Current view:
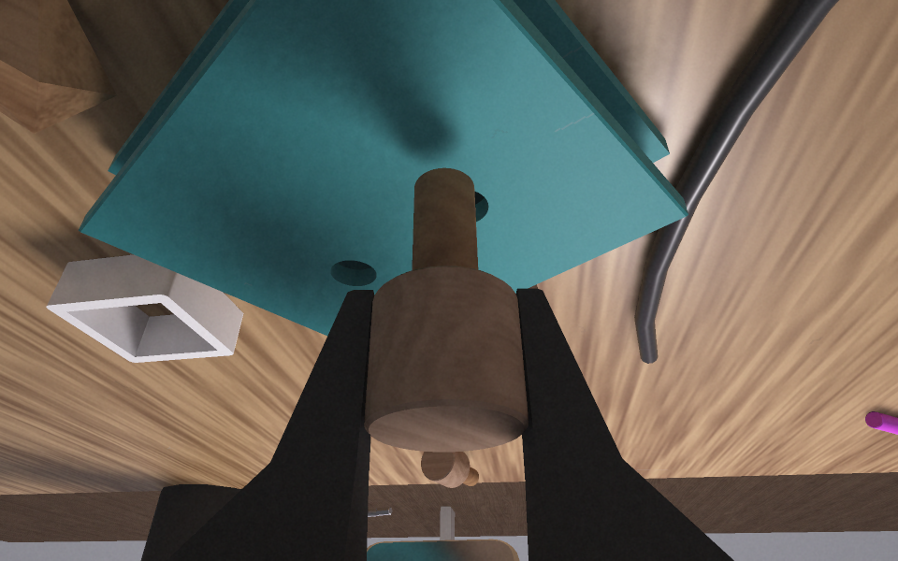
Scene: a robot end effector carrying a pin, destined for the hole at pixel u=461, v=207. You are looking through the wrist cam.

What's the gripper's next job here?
Move the pin 2.6 mm to the right and 10.3 mm away from the viewer. Then push it straight in.
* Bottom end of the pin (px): [444, 189]
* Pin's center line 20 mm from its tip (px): [445, 311]
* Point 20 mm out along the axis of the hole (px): [461, 312]
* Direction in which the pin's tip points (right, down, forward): [-0.01, -0.85, 0.53]
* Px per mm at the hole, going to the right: 6.1
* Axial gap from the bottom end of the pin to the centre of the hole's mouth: 5.5 mm
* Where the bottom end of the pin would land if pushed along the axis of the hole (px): [444, 161]
